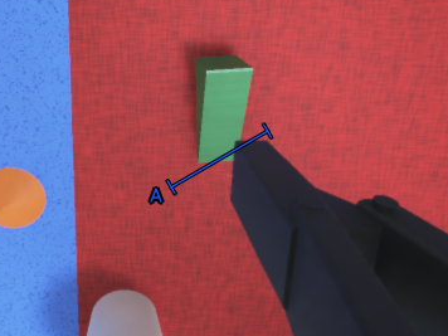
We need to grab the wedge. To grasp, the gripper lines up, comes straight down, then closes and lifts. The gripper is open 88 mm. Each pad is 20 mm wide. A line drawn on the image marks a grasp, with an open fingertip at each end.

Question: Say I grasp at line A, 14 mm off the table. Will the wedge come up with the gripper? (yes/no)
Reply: no
